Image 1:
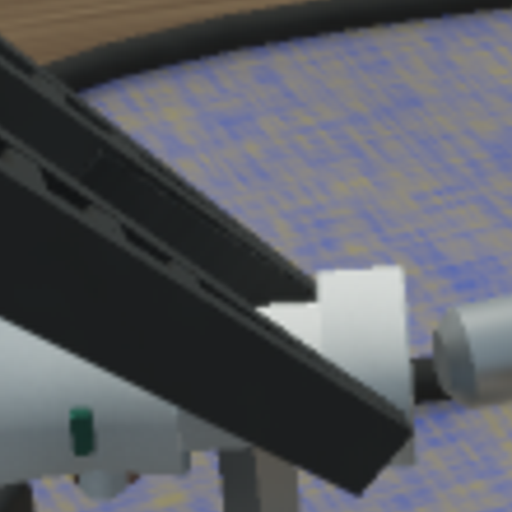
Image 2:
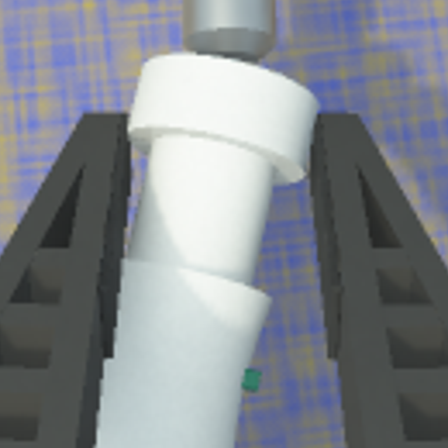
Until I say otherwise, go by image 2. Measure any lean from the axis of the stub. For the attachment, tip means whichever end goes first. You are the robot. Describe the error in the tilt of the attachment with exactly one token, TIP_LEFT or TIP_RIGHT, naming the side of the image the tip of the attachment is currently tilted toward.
TIP_RIGHT
